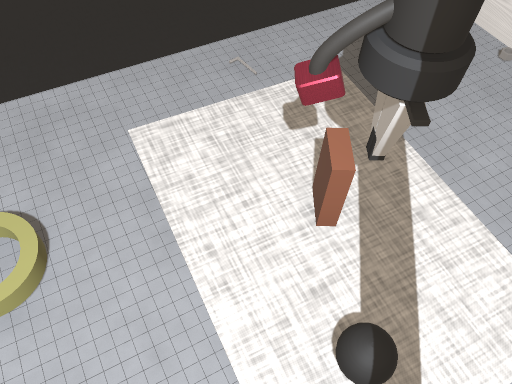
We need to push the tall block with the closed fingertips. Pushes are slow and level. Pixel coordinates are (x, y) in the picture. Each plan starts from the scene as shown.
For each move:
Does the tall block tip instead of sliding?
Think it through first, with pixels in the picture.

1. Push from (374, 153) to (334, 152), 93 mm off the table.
Center of mass: (331, 179)
The push is 93 mm up, and the edge of the base is 11 mm past the center of mass.
Tipping takes table friction over about 0.1, and most tables have more.
Answer: Yes.

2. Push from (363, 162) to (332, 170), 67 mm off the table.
Center of mass: (331, 179)
The push is 67 mm up, and the edge of the base is 13 mm past the center of mass.
Tipping takes table friction over about 0.2, and most tables have more.
Answer: Yes.
